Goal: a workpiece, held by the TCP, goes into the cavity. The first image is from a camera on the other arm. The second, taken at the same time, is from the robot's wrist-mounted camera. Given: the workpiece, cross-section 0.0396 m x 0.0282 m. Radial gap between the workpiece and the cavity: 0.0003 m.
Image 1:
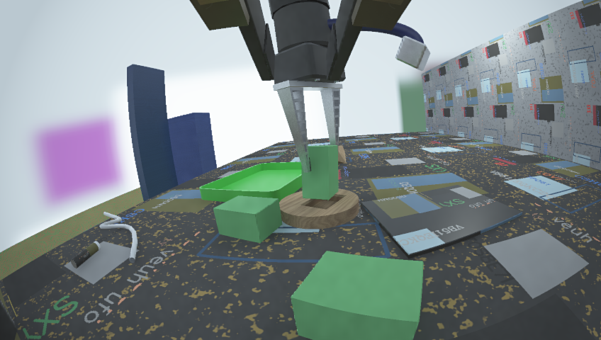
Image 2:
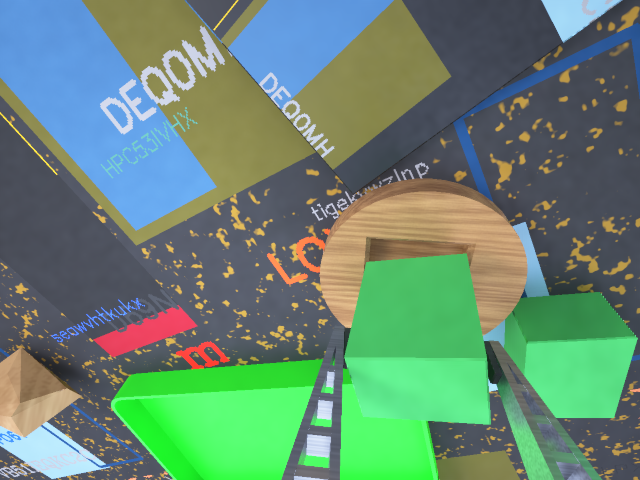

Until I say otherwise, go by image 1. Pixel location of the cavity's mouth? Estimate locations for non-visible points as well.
(324, 200)
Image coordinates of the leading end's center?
(321, 194)
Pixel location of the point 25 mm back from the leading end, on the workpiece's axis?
(321, 172)
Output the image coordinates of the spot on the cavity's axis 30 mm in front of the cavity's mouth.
(321, 173)
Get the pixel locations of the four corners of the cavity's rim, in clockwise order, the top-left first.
(302, 204), (322, 193), (344, 195), (325, 208)
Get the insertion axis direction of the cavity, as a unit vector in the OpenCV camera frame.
[0.10, 0.97, 0.20]
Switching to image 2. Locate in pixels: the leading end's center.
(418, 284)
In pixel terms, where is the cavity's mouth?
(414, 272)
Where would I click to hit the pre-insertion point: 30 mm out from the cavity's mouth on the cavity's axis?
(422, 320)
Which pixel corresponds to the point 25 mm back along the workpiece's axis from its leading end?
(418, 326)
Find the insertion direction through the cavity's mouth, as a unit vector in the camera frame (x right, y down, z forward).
[0.13, -0.52, 0.84]
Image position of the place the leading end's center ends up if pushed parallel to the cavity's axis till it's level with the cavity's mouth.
(417, 275)
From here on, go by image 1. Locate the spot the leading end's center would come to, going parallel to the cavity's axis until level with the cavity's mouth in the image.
(321, 200)
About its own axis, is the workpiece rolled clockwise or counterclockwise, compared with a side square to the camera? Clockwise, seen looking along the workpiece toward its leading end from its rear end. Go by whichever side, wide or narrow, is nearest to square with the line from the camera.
Clockwise
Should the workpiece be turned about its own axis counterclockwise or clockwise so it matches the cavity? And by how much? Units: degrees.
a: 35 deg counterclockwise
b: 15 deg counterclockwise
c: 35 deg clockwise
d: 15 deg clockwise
d
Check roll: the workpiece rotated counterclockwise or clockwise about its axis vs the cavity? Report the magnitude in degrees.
15 deg counterclockwise
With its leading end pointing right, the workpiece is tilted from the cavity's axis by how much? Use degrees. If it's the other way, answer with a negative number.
-4
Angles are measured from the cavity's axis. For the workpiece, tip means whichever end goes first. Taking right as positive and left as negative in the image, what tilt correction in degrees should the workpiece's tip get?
4°
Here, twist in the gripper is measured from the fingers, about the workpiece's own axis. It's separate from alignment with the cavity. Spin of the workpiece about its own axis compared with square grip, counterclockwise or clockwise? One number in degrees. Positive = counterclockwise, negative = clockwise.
18
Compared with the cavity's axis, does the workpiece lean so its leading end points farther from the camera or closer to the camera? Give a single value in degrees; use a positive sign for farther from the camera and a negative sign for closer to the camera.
-5
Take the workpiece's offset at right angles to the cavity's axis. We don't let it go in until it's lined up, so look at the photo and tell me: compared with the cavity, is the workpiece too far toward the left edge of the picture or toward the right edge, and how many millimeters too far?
Toward the left edge, 2.4 mm
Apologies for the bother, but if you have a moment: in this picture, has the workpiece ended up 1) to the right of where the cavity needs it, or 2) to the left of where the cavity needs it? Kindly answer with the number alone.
2
